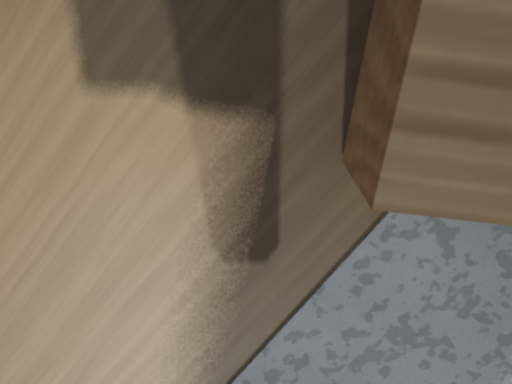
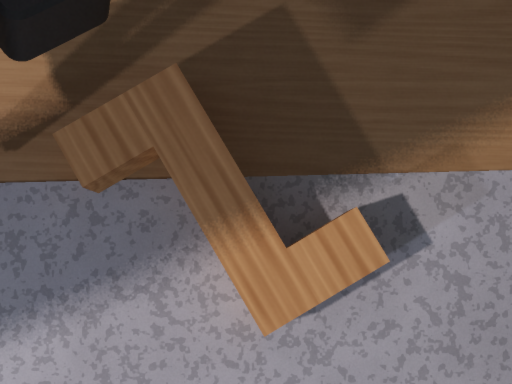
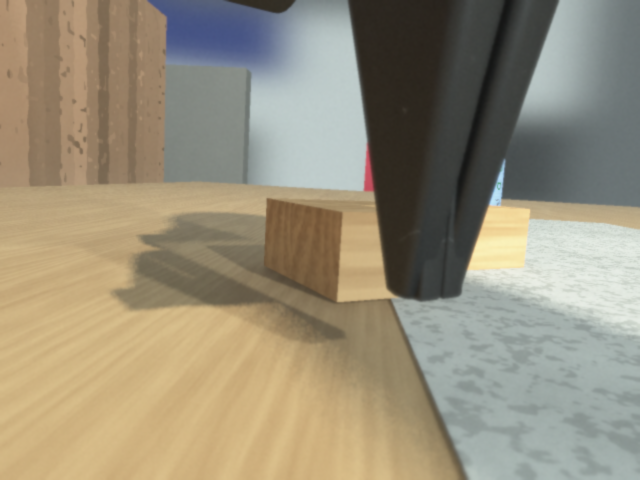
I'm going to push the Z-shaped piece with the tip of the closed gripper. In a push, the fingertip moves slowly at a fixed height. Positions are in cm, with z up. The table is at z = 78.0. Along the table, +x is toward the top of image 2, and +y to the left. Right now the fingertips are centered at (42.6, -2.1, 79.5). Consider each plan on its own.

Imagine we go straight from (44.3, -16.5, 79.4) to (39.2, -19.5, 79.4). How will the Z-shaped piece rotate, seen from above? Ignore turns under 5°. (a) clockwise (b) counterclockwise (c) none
a

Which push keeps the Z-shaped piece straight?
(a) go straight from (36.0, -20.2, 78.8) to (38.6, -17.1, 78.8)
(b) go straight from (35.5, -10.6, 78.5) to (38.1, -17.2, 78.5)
(a)

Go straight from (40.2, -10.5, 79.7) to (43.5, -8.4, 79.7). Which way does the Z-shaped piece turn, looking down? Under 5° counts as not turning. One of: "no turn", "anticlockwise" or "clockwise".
clockwise

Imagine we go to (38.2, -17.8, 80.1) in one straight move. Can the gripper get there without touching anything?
No.

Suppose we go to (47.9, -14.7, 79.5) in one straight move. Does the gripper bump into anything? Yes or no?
Yes

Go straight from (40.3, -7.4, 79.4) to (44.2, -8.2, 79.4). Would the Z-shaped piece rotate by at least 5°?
Yes

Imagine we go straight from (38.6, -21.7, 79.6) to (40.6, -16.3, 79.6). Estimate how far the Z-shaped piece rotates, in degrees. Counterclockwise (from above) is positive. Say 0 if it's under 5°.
0

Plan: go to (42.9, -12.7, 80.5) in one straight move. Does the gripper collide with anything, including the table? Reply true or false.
true

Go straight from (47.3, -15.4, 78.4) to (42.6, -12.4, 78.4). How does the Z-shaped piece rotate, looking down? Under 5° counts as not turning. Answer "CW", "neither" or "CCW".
CCW

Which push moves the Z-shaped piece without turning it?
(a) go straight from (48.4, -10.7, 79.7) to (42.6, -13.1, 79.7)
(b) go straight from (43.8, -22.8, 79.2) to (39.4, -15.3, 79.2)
(a)
